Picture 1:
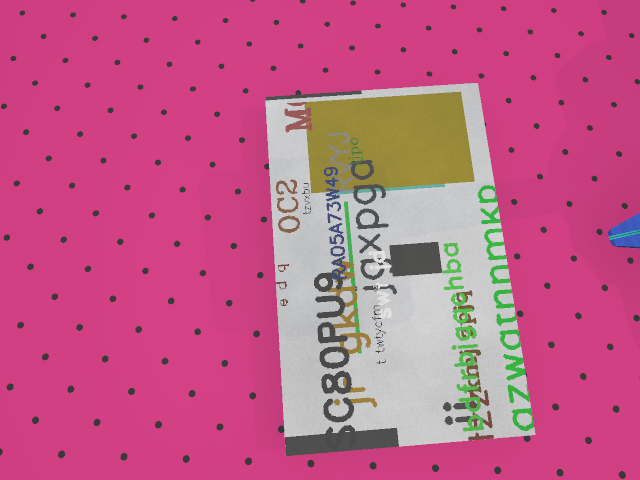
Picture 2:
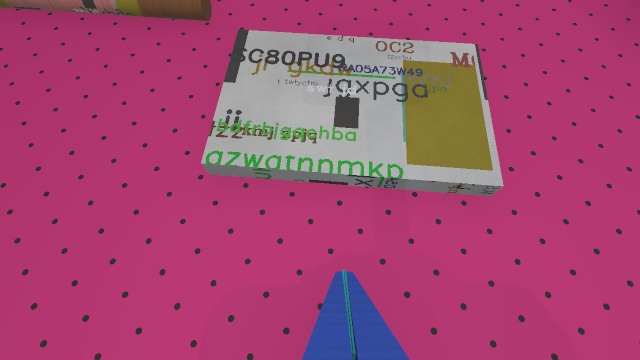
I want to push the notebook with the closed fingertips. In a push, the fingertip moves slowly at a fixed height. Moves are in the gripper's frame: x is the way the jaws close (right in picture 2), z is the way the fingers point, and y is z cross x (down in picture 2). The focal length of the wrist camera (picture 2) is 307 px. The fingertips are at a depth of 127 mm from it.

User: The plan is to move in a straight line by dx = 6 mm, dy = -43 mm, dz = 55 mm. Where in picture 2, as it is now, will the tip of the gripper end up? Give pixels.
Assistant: [349, 136]

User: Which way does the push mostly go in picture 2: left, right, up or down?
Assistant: up

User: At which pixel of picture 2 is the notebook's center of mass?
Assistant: [352, 104]

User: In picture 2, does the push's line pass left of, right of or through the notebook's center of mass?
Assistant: Through it

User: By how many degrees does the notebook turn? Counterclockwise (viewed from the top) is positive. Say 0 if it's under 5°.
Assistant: 0
